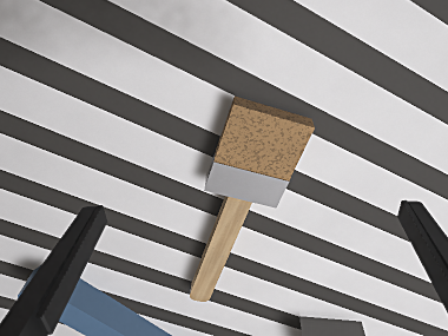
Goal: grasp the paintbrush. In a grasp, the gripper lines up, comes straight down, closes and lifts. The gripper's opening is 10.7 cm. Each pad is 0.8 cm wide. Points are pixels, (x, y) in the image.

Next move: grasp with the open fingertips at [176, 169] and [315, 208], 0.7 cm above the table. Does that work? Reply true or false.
true
